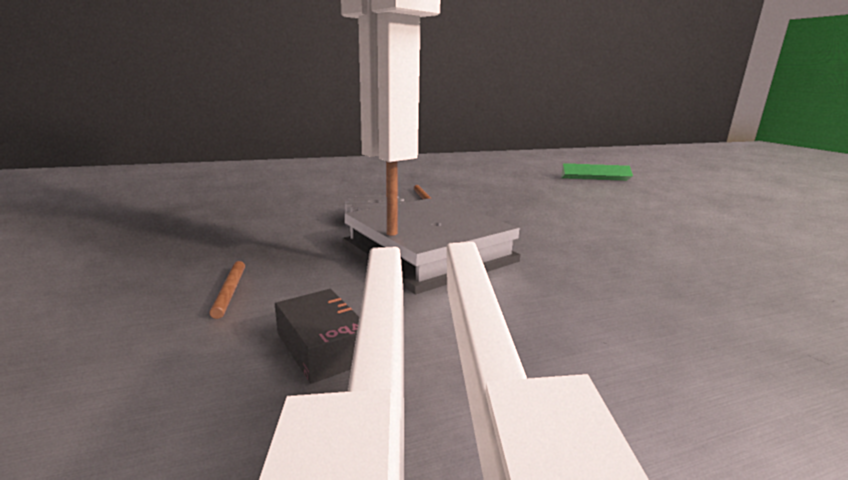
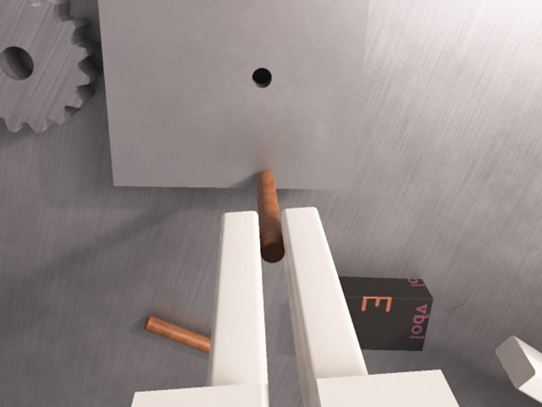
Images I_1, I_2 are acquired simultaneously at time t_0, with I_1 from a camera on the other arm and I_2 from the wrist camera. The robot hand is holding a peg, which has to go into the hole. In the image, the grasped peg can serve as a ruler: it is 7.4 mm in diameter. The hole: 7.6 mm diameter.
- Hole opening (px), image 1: (436, 224)
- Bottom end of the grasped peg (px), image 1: (391, 233)
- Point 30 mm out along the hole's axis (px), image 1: (438, 183)
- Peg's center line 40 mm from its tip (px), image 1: (391, 175)
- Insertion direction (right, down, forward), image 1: [-0.02, 0.93, 0.36]
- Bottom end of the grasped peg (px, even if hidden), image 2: (264, 178)
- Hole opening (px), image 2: (261, 78)
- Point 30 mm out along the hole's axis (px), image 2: (264, 94)
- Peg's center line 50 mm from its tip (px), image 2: (270, 233)
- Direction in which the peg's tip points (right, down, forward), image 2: [-0.05, -0.39, 0.92]
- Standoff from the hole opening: 1.1 mm
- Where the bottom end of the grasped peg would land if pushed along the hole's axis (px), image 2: (264, 177)
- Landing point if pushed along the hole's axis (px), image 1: (391, 235)
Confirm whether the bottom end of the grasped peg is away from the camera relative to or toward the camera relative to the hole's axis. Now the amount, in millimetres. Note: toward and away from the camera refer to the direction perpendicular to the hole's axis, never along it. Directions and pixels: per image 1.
Toward, 24.9 mm
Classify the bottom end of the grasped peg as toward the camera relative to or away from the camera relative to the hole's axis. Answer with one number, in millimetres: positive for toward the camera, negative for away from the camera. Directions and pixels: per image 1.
24.9
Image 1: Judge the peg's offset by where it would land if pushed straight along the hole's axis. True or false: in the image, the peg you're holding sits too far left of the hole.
True
